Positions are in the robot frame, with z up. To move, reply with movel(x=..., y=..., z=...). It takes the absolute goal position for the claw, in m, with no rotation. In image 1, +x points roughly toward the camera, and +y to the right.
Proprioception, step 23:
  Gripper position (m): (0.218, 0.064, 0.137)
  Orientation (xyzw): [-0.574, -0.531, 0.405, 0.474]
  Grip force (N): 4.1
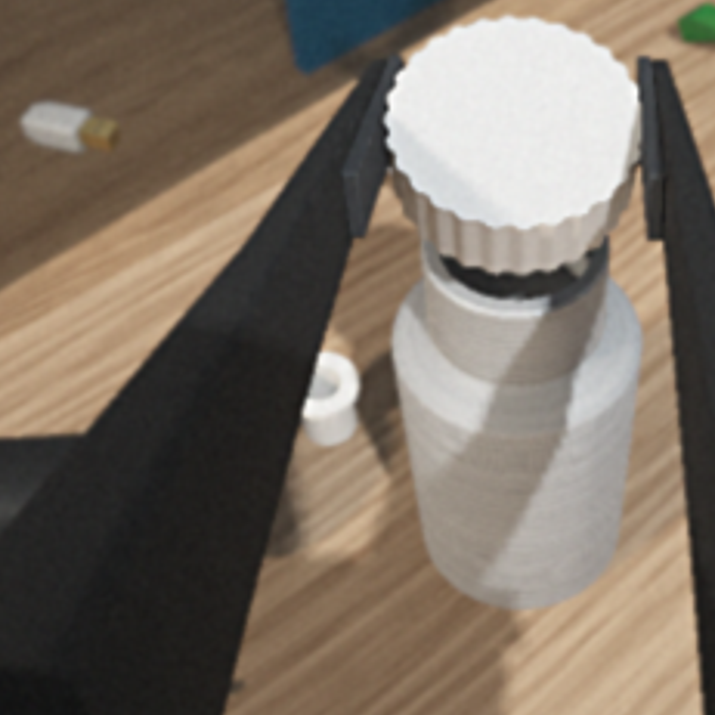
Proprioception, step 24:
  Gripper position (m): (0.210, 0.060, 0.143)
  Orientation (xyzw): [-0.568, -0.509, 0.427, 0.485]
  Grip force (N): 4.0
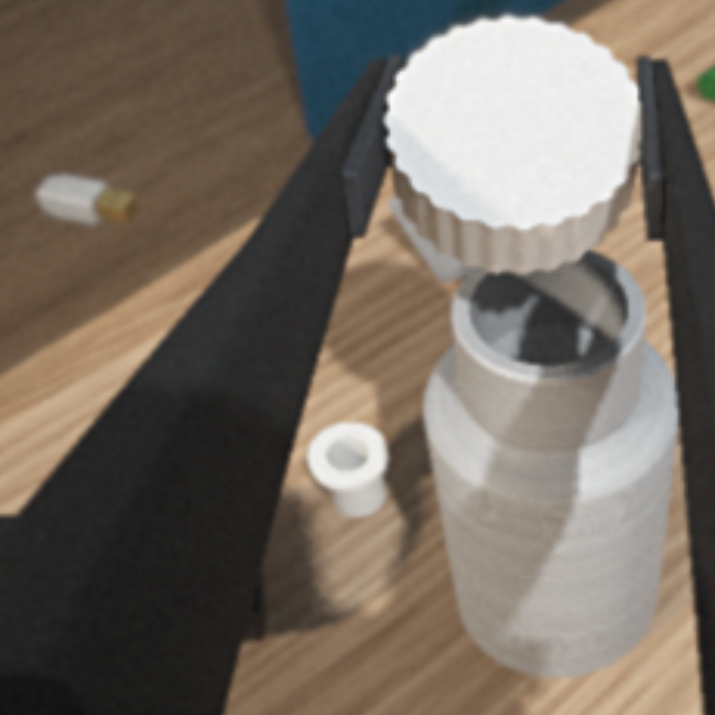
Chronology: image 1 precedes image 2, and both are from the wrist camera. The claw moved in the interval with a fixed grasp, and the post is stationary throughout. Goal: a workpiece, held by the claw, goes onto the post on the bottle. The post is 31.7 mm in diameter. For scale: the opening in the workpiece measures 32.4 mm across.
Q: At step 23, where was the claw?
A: (0.218, 0.064, 0.137)
